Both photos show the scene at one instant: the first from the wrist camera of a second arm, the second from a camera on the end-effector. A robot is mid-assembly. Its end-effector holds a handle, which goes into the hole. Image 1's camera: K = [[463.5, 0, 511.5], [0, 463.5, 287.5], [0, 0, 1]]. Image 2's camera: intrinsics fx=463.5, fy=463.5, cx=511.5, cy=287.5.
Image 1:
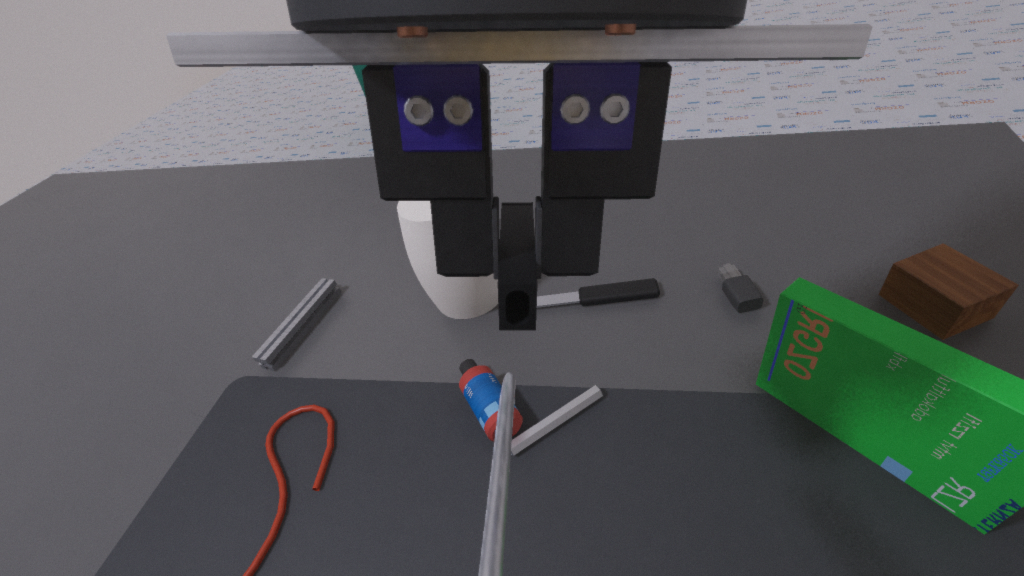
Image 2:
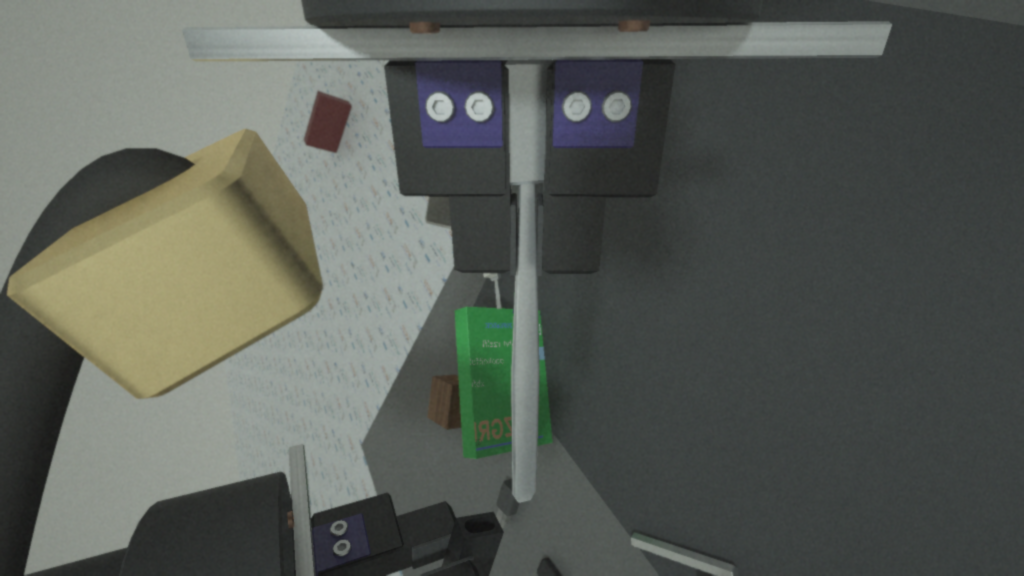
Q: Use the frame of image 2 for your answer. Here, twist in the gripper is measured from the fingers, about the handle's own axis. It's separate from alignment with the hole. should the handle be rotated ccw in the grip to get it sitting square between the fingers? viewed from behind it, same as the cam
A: no
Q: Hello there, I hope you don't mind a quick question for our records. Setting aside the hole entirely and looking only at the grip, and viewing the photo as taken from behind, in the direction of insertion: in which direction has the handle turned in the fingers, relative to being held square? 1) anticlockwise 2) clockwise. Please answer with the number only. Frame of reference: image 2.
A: 1
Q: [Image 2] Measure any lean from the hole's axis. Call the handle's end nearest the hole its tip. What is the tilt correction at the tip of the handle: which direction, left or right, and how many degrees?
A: Left, 13°
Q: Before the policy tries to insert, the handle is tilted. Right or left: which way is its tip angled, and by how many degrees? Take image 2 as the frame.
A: Right, 13 degrees
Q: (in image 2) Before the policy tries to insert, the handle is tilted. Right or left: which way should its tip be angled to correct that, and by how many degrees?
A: Left, 13 degrees
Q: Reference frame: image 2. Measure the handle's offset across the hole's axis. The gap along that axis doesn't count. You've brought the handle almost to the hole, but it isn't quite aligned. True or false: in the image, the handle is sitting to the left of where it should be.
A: False
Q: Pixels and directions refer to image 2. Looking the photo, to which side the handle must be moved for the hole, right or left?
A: Left
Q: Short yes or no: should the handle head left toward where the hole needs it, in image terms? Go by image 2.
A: Yes
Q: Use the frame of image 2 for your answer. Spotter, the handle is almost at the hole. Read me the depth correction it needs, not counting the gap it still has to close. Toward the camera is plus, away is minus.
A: +6.5 mm
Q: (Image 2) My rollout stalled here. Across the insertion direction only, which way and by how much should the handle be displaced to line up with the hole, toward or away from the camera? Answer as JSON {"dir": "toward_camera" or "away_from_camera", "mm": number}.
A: {"dir": "toward_camera", "mm": 6.5}
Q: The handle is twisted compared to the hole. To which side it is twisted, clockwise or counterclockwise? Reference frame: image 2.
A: Clockwise
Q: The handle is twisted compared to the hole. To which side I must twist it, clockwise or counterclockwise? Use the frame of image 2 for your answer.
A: Counterclockwise
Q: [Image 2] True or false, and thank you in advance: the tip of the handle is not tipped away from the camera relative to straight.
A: False
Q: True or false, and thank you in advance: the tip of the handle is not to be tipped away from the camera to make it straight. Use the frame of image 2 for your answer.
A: True
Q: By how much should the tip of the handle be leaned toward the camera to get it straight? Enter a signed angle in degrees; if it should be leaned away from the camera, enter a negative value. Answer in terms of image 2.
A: 13°
